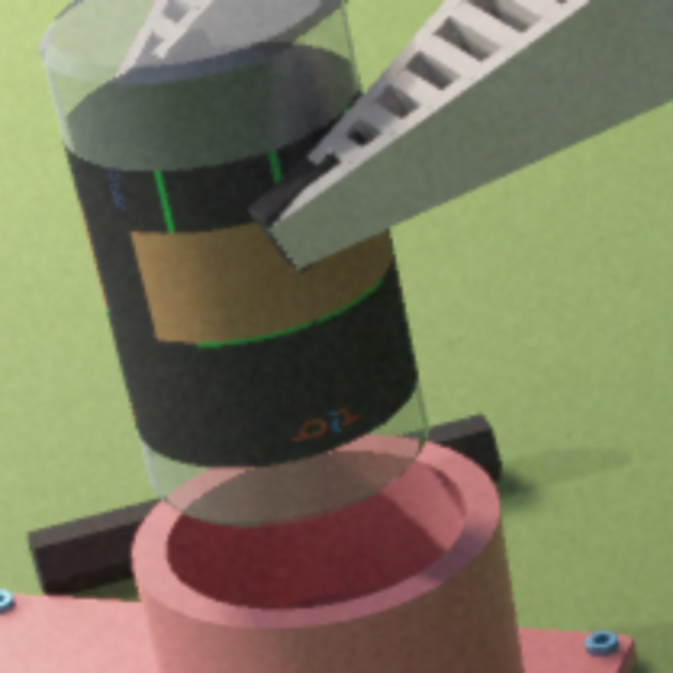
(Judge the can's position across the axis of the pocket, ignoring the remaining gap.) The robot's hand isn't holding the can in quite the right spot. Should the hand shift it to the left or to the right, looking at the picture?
It should shift it to the right.

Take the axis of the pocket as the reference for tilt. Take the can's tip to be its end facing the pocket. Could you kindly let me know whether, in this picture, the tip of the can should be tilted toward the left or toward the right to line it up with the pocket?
The tip should be tilted toward the left.
